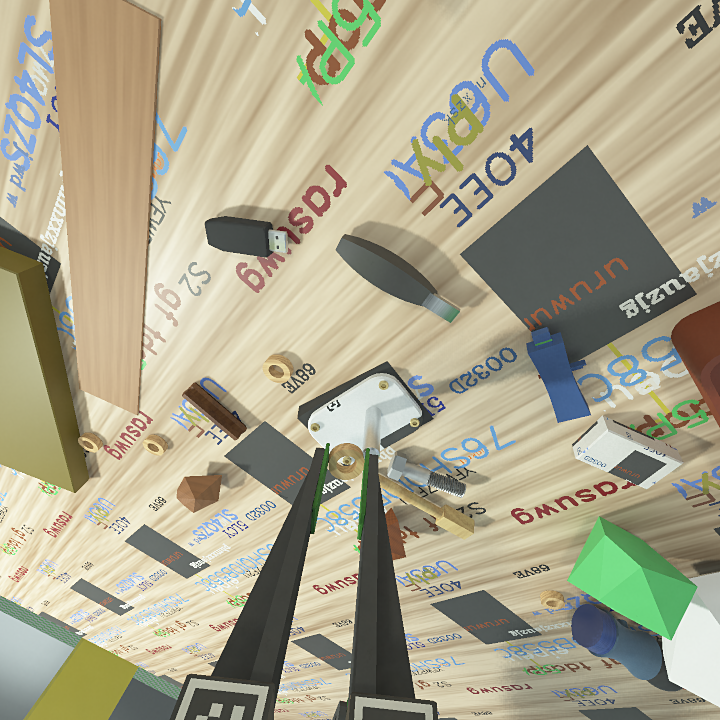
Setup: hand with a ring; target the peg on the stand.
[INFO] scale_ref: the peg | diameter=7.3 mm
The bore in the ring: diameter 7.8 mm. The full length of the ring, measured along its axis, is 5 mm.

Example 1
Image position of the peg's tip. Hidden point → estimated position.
(370, 455)
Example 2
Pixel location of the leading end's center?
(345, 457)
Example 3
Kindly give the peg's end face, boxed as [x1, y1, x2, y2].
[363, 449, 378, 461]
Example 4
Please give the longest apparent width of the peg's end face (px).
15 px
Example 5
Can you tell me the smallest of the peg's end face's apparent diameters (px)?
12 px
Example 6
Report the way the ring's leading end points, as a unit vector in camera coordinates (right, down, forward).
[-0.12, -0.36, 0.92]
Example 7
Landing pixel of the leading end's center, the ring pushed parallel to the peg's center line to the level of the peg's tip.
(346, 452)
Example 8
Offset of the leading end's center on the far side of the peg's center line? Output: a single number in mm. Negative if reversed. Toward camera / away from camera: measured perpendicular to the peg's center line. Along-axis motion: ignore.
-0.2
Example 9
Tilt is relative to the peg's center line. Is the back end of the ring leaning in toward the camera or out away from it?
toward
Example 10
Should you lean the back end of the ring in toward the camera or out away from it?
away
